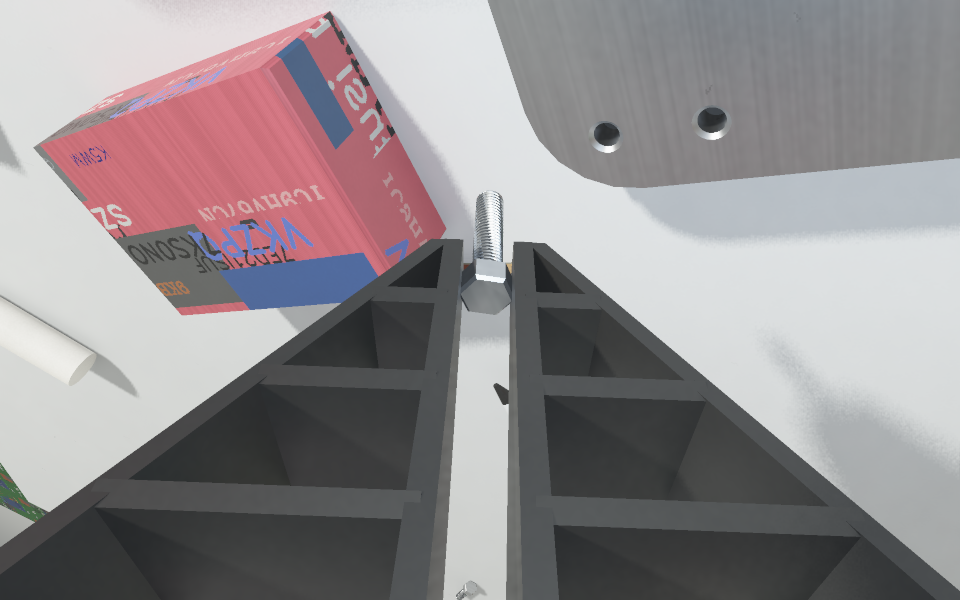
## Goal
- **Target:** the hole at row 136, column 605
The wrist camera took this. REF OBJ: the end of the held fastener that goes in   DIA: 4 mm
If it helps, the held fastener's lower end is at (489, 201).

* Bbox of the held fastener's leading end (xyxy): [475, 189, 503, 212]
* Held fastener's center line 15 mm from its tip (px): (487, 269)
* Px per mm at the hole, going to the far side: 4.9
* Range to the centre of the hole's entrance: 12.8 cm
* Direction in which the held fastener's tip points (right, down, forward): [0.03, -0.69, 0.72]
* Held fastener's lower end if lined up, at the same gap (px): (551, 256)
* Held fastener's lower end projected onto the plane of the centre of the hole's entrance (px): (556, 88)

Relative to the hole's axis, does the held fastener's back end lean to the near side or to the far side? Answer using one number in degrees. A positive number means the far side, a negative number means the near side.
-8.8

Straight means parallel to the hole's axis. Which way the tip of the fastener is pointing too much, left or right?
It points too much to the left.

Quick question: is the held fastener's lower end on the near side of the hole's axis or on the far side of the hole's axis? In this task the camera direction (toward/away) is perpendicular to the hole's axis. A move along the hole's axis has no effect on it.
Near side

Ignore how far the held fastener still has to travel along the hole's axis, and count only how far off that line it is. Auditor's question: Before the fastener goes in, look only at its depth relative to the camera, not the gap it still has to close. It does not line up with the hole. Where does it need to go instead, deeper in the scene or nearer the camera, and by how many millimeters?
Deeper in the scene, 4 mm
